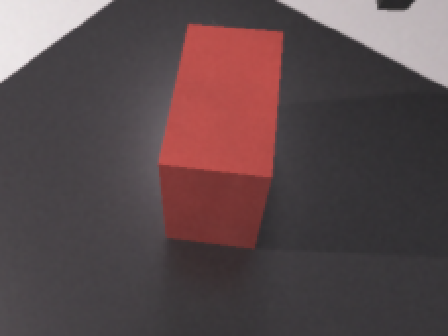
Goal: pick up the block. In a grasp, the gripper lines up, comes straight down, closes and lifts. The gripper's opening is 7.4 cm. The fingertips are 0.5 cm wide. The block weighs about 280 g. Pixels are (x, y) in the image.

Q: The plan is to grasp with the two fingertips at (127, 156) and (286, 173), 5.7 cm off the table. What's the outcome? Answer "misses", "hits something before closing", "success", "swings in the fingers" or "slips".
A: success
